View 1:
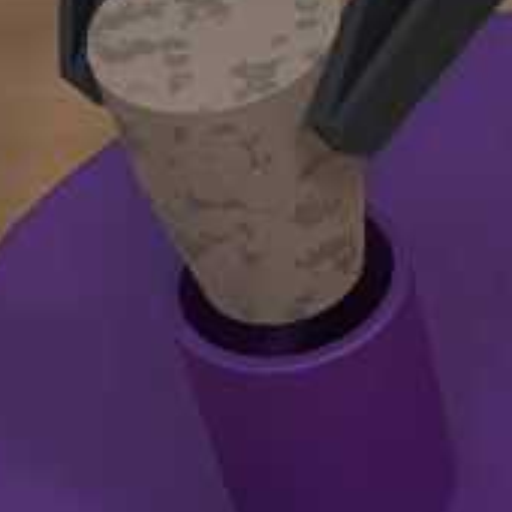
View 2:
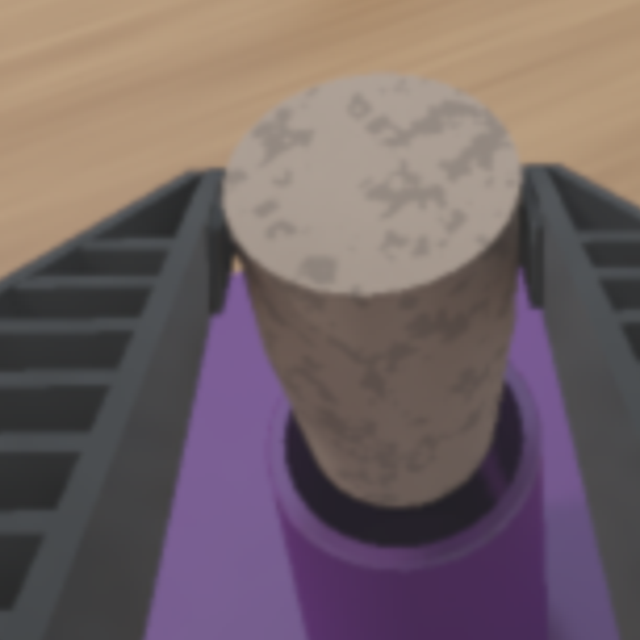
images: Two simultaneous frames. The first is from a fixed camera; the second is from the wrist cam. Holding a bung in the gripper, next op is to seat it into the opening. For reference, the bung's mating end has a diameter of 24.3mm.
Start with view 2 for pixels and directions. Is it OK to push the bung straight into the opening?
Yes. It's lined up and straight, so push it straight in.
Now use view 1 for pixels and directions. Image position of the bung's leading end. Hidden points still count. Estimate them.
[282, 262]
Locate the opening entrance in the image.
[286, 275]
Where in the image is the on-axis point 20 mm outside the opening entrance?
[249, 147]
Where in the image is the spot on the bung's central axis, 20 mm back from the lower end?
[244, 132]
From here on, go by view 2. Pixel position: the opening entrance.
[403, 431]
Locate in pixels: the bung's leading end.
[401, 418]
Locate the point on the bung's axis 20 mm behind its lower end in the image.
[384, 287]
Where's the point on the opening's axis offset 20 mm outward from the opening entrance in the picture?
[386, 302]
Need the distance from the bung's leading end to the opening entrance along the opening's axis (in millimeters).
2.1 mm
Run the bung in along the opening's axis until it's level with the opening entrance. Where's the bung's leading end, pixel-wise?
[402, 431]
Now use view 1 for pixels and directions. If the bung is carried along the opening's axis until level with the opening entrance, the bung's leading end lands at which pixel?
[286, 275]
